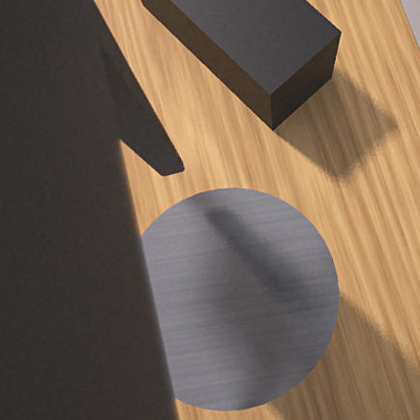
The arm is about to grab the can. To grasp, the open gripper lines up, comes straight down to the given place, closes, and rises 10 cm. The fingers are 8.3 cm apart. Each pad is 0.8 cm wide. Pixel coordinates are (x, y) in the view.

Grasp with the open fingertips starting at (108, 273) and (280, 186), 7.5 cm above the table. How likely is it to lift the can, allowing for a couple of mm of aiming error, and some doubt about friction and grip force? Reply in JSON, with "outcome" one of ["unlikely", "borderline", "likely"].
{"outcome": "unlikely"}
